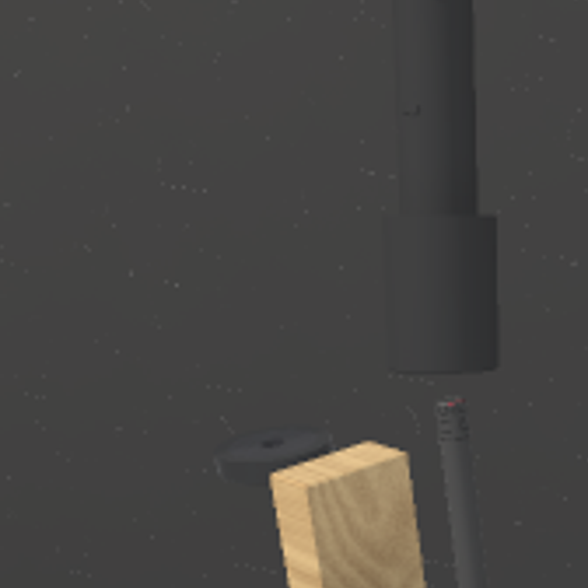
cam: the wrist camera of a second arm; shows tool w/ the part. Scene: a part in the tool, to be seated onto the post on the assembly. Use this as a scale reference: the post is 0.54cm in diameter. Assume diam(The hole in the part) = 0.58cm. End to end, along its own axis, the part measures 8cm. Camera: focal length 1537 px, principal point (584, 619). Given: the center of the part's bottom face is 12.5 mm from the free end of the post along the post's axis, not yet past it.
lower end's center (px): (443, 368)
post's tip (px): (450, 399)
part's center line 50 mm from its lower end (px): (433, 22)
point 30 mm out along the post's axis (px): (428, 223)
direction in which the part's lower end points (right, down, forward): [0.01, 0.97, 0.26]
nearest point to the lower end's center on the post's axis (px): (441, 328)
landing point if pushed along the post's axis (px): (452, 445)

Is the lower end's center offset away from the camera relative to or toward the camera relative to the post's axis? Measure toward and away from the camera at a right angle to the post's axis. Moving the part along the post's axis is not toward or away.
toward

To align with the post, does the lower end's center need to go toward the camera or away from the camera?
away

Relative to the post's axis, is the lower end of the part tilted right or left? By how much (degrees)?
left, 5.5 degrees

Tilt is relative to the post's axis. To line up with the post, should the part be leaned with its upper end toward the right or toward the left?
Its upper end should be leaned toward the left.

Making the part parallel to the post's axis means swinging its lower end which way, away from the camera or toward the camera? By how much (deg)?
away, 9.0 degrees

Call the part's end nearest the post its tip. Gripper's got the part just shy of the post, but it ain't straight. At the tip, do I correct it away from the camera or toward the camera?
Away
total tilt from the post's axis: 10.5 degrees
